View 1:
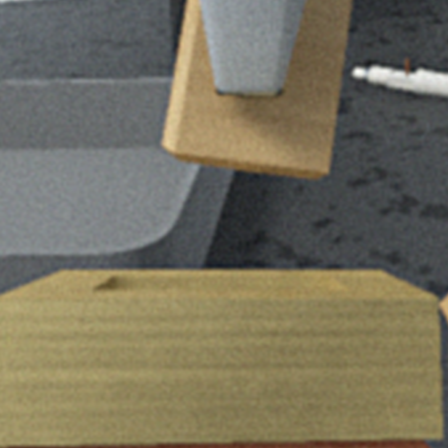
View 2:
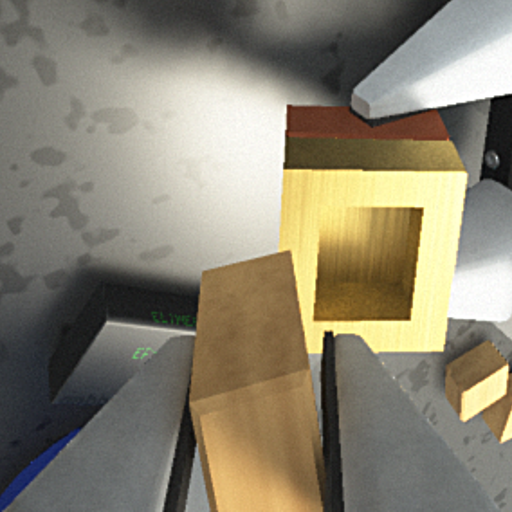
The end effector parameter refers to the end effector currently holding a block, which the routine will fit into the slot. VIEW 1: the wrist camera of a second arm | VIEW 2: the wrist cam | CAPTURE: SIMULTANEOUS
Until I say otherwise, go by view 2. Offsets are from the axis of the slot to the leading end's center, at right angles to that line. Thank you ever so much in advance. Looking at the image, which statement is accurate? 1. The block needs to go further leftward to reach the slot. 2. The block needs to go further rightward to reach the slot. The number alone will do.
2

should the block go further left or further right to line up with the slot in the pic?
further right

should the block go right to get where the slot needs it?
yes

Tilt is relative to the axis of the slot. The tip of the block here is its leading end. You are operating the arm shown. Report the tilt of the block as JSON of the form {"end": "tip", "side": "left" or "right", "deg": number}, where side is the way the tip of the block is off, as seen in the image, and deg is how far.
{"end": "tip", "side": "left", "deg": 6}

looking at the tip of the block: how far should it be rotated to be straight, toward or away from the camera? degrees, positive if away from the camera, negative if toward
-7°

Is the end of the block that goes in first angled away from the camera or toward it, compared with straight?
away

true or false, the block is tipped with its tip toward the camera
false

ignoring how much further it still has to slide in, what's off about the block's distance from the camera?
it's too close

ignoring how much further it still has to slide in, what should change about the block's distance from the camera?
make it farther

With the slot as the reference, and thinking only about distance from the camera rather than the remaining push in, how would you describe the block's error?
Closer to the camera than the target

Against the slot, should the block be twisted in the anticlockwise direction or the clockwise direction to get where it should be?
clockwise

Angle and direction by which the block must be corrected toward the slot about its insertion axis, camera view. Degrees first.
11° clockwise

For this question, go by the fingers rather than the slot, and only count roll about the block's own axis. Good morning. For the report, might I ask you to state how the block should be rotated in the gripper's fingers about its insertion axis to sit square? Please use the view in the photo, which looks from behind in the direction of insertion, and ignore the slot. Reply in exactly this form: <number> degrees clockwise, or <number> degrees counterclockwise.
12 degrees clockwise
